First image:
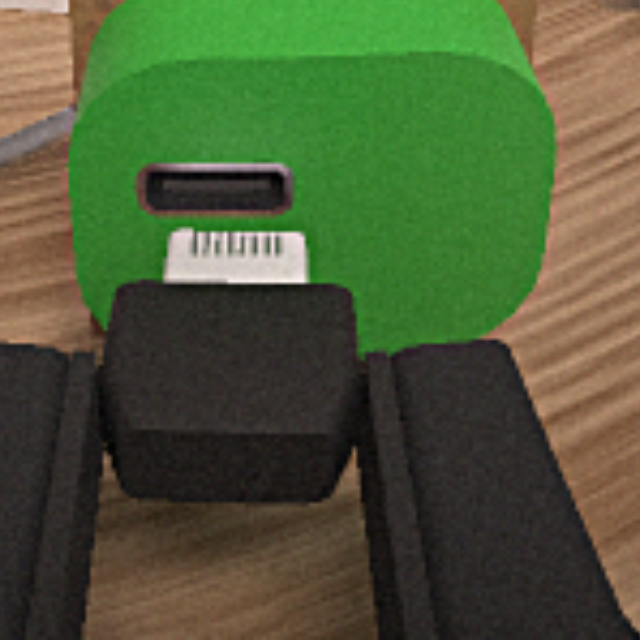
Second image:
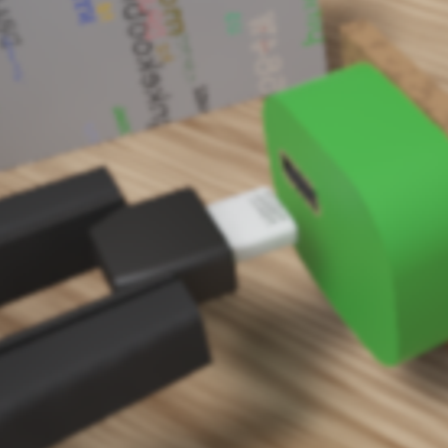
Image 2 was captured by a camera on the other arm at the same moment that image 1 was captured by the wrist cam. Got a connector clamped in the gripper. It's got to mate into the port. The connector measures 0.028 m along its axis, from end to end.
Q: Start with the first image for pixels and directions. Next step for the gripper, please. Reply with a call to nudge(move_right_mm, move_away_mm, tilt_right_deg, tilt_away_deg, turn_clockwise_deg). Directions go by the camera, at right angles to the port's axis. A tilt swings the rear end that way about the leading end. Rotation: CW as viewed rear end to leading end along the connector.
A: nudge(-1.9, -3.4, 2, 3, 0)
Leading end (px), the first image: (237, 248)
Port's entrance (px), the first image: (215, 190)
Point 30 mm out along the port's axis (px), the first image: (211, 428)
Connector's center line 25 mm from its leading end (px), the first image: (228, 440)
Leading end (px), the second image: (282, 214)
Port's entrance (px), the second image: (299, 181)
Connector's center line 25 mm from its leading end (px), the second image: (126, 266)
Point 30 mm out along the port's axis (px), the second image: (116, 254)
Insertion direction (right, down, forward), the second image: [0.83, -0.37, 0.42]
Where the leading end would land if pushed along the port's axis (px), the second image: (307, 204)
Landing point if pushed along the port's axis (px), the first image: (236, 218)
